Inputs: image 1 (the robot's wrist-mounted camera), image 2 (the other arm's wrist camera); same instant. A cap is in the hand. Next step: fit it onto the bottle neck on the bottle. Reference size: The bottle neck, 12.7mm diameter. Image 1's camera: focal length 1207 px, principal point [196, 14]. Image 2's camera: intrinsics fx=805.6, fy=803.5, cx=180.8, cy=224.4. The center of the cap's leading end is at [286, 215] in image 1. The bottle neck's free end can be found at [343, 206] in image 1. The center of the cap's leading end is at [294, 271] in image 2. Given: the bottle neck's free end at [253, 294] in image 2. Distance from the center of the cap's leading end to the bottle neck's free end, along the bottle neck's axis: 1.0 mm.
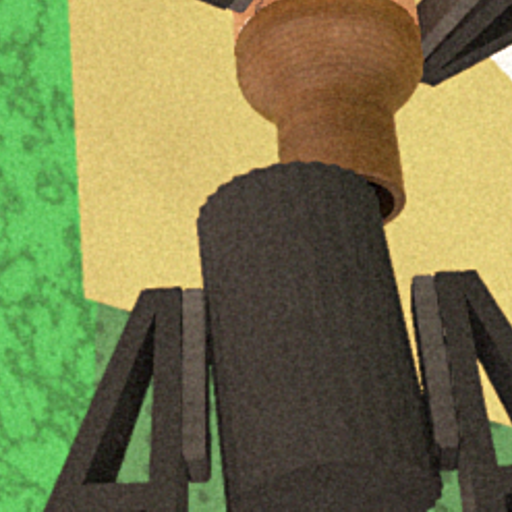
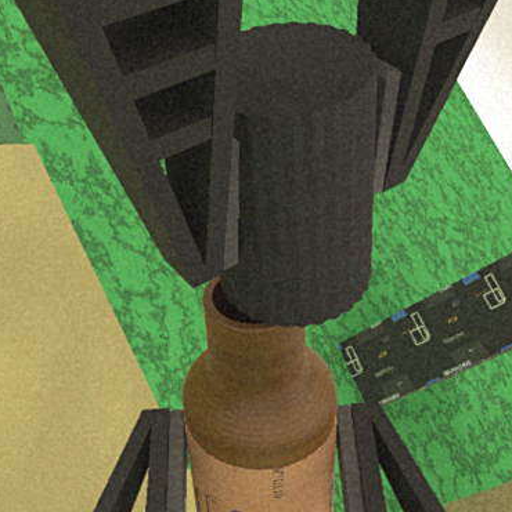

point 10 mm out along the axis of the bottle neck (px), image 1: [353, 296]
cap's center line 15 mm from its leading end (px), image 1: [309, 351]
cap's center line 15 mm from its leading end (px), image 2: [289, 176]
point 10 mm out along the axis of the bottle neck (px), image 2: [250, 229]
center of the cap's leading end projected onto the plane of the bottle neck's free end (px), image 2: [294, 277]
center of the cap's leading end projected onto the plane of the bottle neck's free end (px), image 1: [286, 206]
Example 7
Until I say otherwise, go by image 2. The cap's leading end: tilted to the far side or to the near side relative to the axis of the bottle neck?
far side
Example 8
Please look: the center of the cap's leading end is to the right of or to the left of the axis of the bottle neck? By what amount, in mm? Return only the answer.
5 mm right
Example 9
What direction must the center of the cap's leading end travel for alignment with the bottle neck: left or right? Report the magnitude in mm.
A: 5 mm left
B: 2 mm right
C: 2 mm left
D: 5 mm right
A
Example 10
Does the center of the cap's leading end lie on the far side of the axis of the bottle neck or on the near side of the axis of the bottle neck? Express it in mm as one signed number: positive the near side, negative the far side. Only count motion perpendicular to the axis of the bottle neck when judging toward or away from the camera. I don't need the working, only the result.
-3
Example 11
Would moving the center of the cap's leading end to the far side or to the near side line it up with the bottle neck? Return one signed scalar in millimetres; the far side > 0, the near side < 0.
-3
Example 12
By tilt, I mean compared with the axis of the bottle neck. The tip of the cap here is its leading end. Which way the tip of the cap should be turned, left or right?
It should be turned to the left.
